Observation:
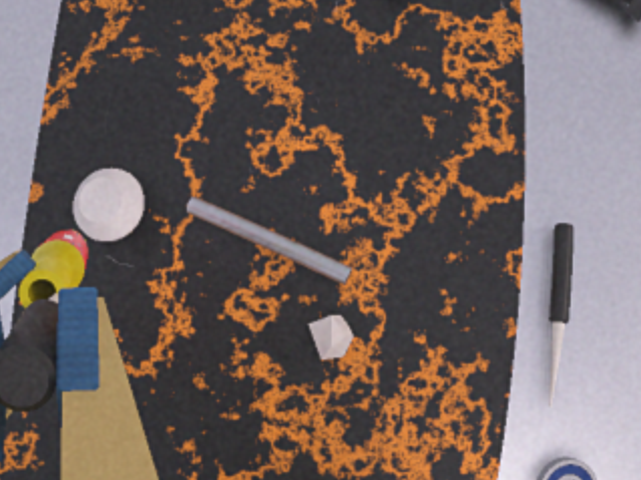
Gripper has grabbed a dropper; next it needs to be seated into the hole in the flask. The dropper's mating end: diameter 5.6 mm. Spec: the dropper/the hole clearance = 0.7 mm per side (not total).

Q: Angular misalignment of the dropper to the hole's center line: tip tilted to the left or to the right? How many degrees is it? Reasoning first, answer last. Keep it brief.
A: Tip at (56, 295)
50 mm back along its center line: (39, 337)
If it were straight, that would be at (39, 337)
The difference has a component of 0.0 px to the left
At about 5.86 px/mm, that's 0.0 / 5.86 = 0.0 mm
Its back end leans asin(0.0 / 50) = 0° that way
Answer: 0 degrees

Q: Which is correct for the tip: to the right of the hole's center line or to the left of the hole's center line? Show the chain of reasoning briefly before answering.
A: Tip at (56, 295), hole at (42, 293)
Gap along the axis ≈ 1.0 mm
Pushed straight in, it lands at (56, 295)
Its miss has a component of 14.3 px to the right
Scale that way ≈ 4.15 px/mm
Offset = 14.3 / 4.15 = 3.4 mm
Answer: right

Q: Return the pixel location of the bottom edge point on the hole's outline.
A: (42, 307)

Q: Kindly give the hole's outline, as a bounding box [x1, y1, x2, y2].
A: [28, 278, 56, 307]

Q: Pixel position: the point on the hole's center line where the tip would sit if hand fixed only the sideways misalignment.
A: (42, 293)
